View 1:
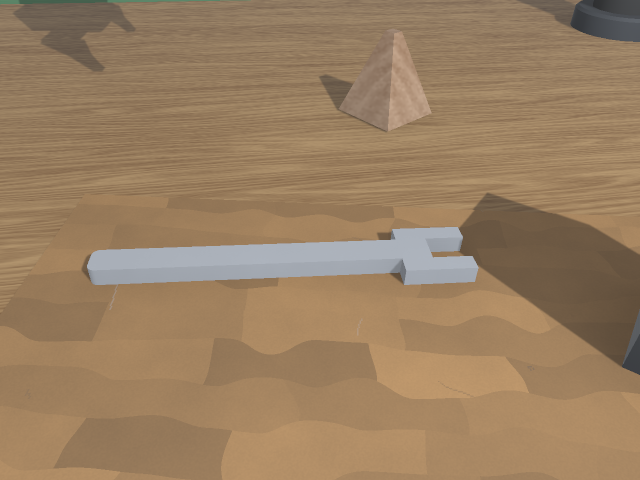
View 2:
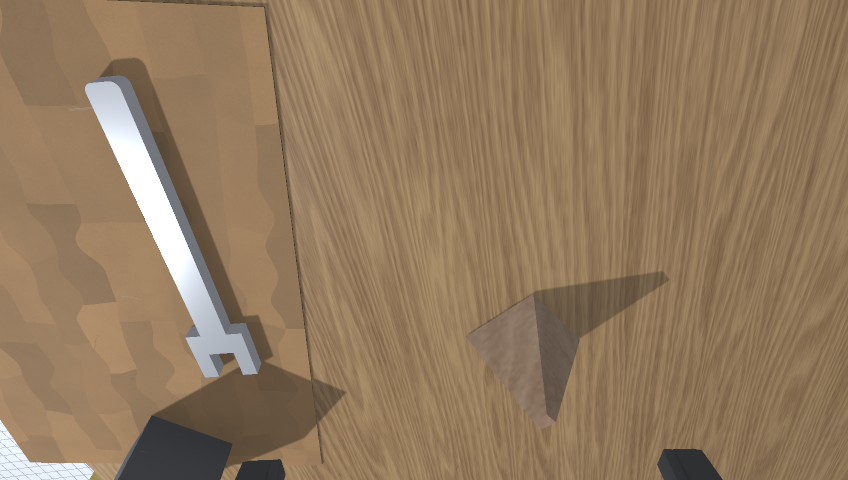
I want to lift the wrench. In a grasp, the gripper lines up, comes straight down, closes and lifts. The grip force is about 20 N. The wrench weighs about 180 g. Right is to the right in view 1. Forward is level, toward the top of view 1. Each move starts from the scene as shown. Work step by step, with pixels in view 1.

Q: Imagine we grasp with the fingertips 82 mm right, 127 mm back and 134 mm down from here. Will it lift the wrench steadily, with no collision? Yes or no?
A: Open fingertips: (371, 206) and (394, 325)
Their height above the table: 5 mm
Way in: clear.
The fingers overlap it by 3 mm from their tips.
Width at the pads: 14 mm
Once gripped, the pads press on it head-on.
Weight: about 180 g
Center of mass: (301, 259), 37 mm horizontally from the middle of where it's gripped
The pads can hold that.
Answer: Yes

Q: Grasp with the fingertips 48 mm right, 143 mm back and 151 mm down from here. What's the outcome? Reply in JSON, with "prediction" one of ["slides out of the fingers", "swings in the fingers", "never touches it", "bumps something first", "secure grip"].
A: Open fingertips: (304, 248) and (307, 382)
Their height above the table: -11 mm
Way in: a finger hits the table at (299, 230).
Answer: {"prediction": "bumps something first"}
